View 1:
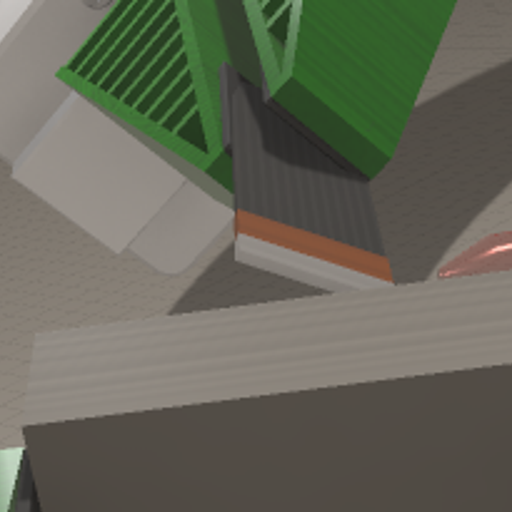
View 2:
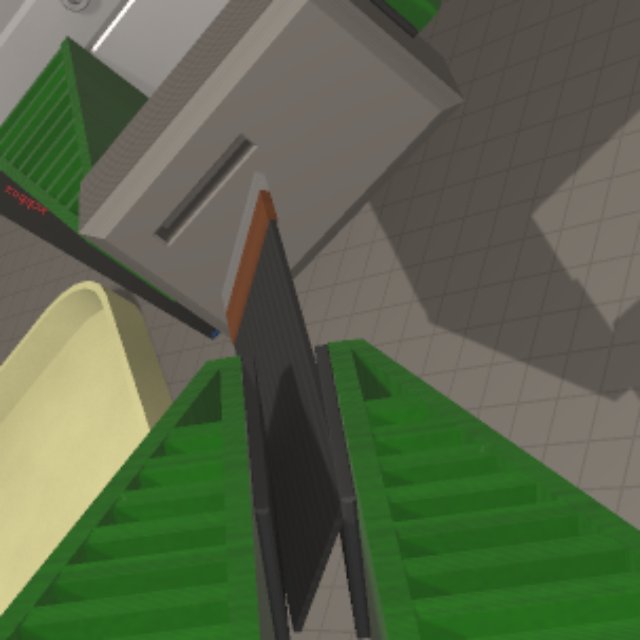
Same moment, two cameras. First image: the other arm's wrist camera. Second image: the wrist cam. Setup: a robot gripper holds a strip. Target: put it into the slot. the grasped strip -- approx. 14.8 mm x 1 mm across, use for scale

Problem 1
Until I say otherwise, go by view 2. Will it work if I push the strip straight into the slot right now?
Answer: Not yet. Swing the strip's back end 2° left and 3° closer to the camera, pivoting on its tip. Turn it 27° clockwise, as seen from its back end. Move the strip 4 mm left and 2 mm farther from the camera. Then slide it straight in.

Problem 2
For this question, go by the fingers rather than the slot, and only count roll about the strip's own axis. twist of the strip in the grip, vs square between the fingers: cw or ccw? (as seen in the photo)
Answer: cw

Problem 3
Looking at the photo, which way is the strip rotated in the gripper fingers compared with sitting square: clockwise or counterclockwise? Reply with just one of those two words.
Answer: clockwise
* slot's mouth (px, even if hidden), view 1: (384, 362)
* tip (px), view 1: (317, 281)
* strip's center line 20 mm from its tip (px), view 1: (305, 200)
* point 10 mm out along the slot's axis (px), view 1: (372, 304)
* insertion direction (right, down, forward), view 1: [-0.01, 0.60, -0.80]
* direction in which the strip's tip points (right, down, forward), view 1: [-0.02, 0.55, -0.83]
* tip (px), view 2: (242, 234)
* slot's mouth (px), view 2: (203, 191)
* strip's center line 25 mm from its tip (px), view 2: (274, 370)
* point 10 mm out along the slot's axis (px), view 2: (208, 231)
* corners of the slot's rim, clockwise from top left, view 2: (241, 136), (254, 146), (168, 244), (155, 235)
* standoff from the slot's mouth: 17 mm
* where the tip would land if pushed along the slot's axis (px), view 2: (231, 167)
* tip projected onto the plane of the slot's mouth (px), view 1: (330, 375)
